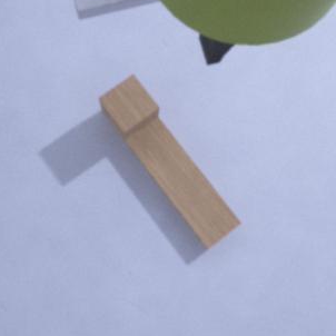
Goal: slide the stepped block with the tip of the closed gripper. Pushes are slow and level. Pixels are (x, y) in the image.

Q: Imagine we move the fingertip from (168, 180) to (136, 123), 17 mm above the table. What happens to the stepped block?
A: It slides along with almost no turn.
